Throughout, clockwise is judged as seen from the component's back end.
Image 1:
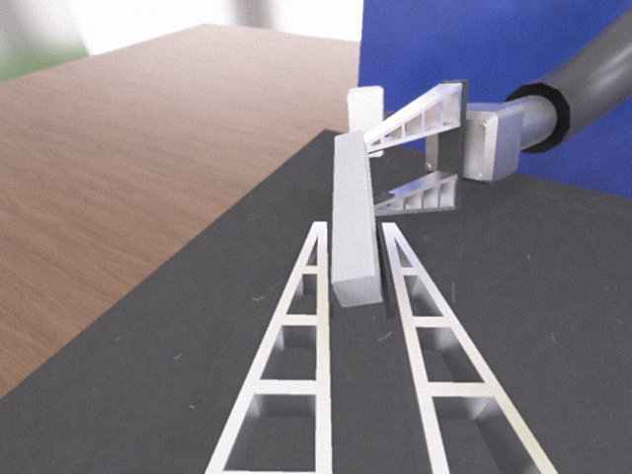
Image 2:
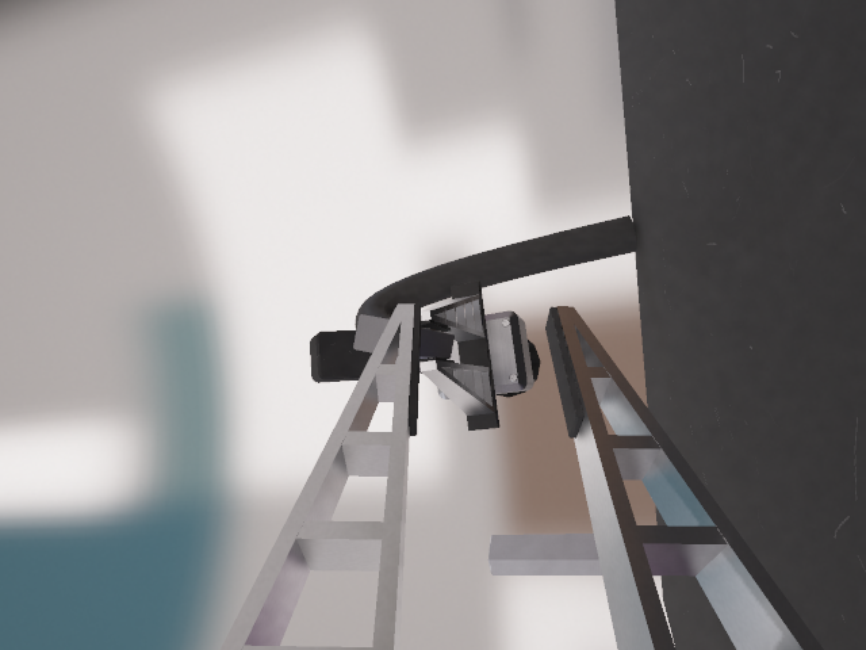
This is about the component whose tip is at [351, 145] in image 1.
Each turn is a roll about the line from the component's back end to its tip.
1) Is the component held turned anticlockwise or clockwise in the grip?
Anticlockwise

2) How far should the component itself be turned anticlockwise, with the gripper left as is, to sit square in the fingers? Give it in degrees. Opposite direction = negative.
-18.7

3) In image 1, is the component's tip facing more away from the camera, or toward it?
Away
